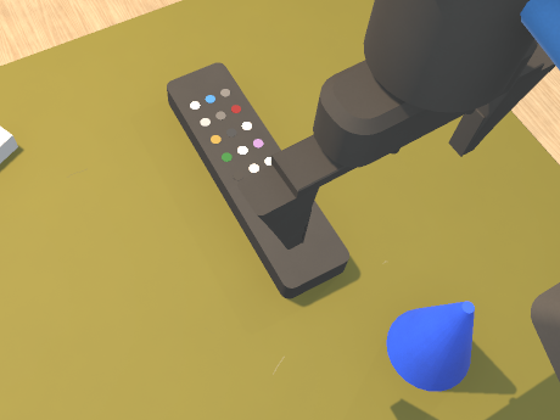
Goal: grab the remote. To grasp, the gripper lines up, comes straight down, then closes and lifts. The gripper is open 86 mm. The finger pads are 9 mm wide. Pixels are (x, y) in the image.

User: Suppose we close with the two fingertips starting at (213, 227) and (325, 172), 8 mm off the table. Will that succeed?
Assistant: Yes
